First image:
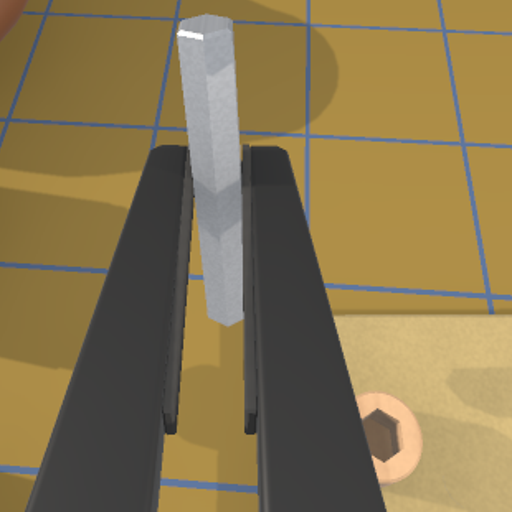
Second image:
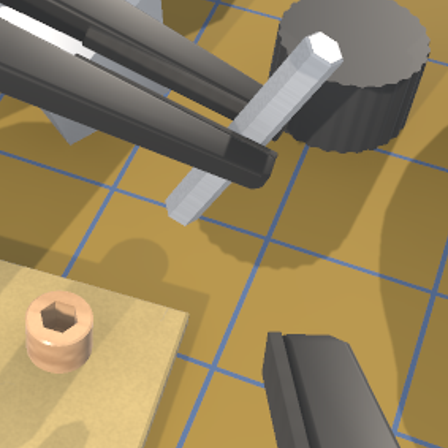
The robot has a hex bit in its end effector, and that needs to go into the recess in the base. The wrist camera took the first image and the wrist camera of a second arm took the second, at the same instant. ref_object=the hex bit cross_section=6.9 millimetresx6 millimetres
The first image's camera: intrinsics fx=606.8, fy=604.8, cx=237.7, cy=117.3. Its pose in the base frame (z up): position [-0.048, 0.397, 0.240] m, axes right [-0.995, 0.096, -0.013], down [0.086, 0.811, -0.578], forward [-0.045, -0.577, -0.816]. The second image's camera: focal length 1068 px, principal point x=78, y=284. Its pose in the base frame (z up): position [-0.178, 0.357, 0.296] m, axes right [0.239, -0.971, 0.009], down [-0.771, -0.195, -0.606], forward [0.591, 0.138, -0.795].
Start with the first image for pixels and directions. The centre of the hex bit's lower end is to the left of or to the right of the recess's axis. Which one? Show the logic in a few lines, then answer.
Tip at x=228, y=309, recess at x=380, y=434
Gap along the axis ≈ 10.7 mm
Pushed straight in, it lands at x=230, y=330
Its miss has a component of 144.0 px left
Scale that way ≈ 6.4 px/mm
Offset = 144.0 / 6.4 = 22.5 mm
=> left
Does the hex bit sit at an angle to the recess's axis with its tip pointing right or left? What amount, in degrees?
2° right
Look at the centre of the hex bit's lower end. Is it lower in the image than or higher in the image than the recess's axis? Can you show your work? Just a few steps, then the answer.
Tip at x=228, y=309, recess at x=380, y=434
Gap along the axis ≈ 10.7 mm
Pushed straight in, it lands at x=230, y=330
Its miss has a component of 104.6 px toward the top of the picture
Scale that way ≈ 6.81 px/mm
Offset = 104.6 / 6.81 = 15.4 mm
=> higher
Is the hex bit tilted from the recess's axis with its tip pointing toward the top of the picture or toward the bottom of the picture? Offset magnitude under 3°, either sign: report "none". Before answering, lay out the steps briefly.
Tip at x=228, y=309
30 mm back along its center line: x=214, y=143
If it were straight, that would be at x=221, y=222
The difference has a component of 89.8 px toward the top of the picture
At about 7.48 px/mm, that's 89.8 / 7.48 = 12.0 mm
Its tail end leans asin(12.0 / 30) = 24° that way, so its tip points toward the bottom of the picture
=> down
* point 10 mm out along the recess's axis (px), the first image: x=394, y=423
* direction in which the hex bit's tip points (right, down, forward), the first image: [0.05, 0.86, 0.52]
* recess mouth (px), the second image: x=59, y=316
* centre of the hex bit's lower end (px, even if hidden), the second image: x=180, y=211
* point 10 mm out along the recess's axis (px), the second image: x=58, y=283
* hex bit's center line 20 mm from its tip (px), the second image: x=236, y=147
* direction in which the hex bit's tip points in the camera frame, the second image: [-0.40, 0.48, 0.78]
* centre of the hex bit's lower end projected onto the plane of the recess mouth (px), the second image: x=175, y=248
